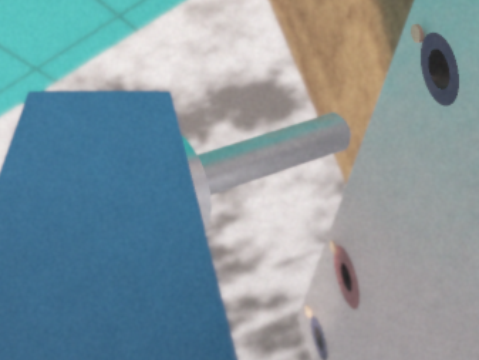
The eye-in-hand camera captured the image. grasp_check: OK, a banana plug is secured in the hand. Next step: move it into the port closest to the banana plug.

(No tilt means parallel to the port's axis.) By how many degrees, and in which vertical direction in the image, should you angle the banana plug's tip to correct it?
6° down
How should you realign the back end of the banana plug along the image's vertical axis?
Tilt it up
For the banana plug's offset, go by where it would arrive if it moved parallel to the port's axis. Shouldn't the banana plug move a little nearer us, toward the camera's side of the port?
Yes
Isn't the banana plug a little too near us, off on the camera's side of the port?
No
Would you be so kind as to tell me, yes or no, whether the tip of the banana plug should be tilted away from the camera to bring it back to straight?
No
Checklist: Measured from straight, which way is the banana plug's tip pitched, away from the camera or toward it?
The tip is pitched 14° away from the camera.
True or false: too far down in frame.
True
